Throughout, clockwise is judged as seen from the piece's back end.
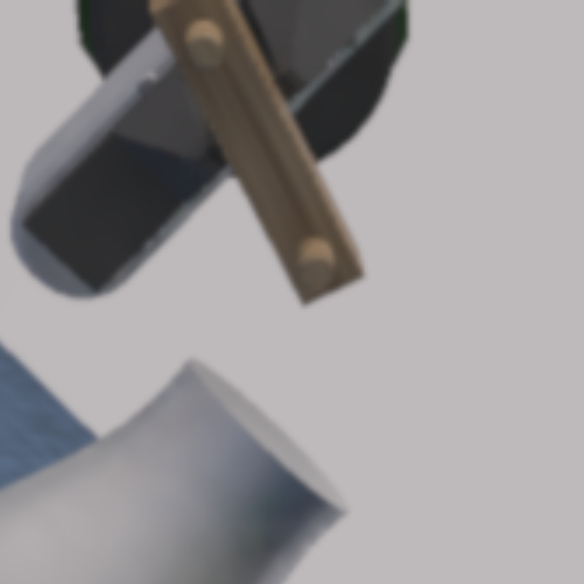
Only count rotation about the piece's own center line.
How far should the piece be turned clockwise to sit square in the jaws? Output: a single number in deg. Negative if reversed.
19
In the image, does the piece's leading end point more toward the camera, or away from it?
toward
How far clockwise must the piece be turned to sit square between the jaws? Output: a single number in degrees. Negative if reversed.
19
